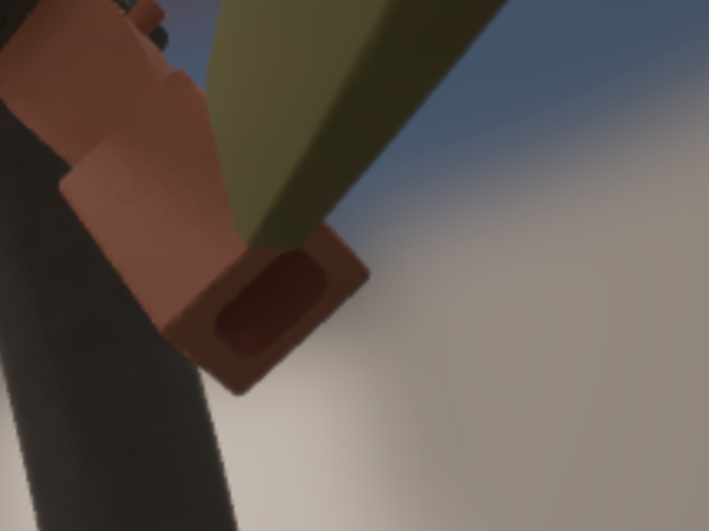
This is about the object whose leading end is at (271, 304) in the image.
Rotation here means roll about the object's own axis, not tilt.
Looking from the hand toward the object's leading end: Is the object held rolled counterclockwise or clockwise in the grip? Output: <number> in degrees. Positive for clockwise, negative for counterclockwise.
-9
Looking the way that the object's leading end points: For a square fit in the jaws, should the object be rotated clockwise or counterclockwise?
clockwise
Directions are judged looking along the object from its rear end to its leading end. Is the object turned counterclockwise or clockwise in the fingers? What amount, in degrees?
counterclockwise, 9°
